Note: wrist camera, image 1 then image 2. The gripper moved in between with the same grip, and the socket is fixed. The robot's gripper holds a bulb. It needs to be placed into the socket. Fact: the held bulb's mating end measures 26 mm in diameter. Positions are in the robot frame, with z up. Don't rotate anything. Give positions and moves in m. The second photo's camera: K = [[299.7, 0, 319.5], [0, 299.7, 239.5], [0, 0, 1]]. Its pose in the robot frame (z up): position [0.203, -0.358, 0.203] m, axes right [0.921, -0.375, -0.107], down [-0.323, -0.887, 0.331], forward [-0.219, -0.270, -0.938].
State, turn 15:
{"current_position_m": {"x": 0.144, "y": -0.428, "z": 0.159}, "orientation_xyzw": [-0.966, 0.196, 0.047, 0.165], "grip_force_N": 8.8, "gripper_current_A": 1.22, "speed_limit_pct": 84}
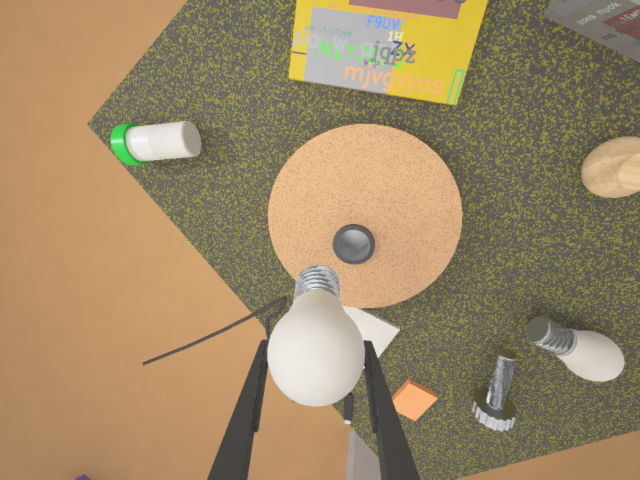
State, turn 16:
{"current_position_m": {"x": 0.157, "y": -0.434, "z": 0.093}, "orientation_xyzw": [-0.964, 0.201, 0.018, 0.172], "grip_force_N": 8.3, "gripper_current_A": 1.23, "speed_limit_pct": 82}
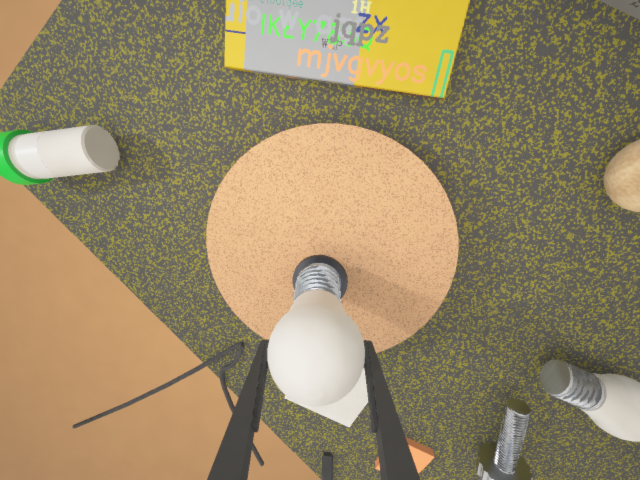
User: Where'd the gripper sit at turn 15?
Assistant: {"x": 0.144, "y": -0.428, "z": 0.159}
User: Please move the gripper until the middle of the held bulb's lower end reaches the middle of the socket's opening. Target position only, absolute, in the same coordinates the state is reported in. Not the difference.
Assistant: {"x": 0.155, "y": -0.440, "z": 0.082}
